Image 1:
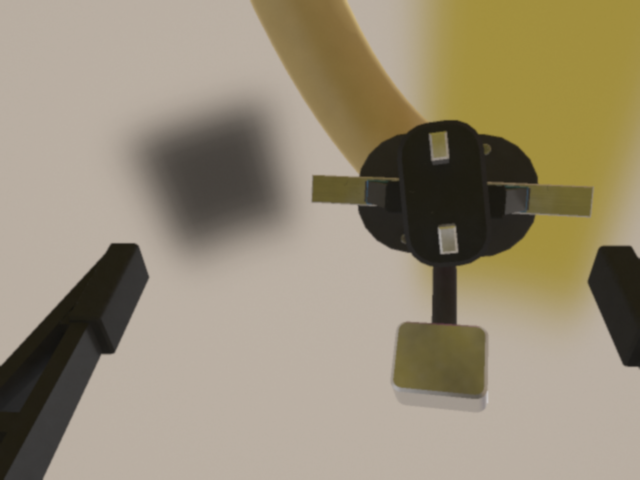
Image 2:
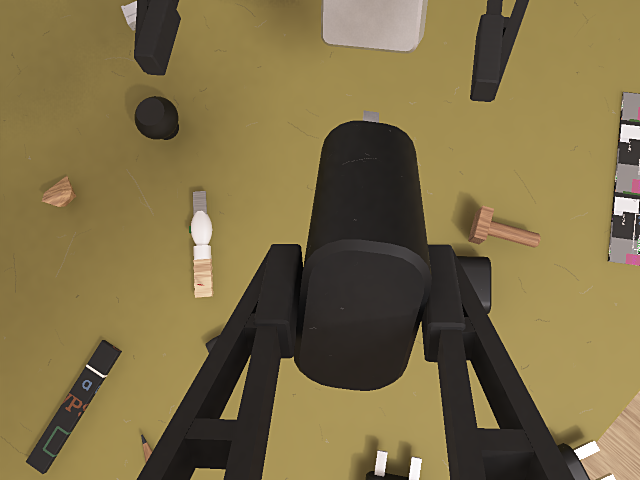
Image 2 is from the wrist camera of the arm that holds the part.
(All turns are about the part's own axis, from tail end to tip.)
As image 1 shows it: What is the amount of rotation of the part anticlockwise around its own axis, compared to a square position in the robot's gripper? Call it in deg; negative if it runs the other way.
9.1
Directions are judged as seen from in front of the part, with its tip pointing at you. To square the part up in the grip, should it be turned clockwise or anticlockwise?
clockwise
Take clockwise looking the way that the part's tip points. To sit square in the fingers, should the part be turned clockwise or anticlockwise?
anticlockwise
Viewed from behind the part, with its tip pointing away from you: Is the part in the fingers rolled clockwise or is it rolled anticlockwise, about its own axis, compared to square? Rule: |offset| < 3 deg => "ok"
clockwise
